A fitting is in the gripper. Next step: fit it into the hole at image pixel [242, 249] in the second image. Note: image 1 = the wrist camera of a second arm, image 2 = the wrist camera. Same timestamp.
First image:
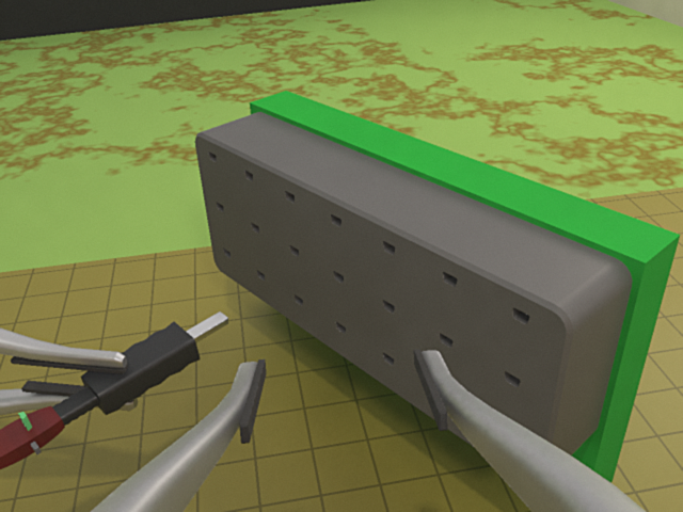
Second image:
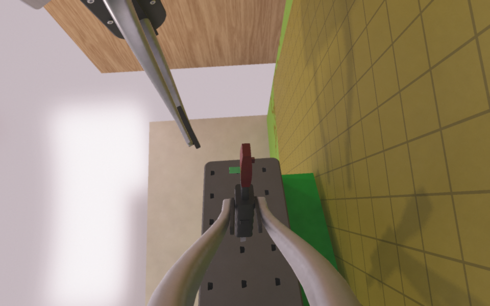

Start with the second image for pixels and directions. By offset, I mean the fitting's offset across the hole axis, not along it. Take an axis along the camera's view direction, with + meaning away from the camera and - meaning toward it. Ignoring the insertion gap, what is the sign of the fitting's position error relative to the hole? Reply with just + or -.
-
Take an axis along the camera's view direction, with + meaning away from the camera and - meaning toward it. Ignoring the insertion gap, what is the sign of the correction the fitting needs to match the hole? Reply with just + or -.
+
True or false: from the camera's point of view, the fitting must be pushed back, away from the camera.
True
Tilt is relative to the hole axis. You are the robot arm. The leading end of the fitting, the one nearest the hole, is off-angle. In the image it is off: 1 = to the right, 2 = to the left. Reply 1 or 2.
2
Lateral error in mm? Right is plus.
1 mm
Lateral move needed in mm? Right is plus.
-1 mm
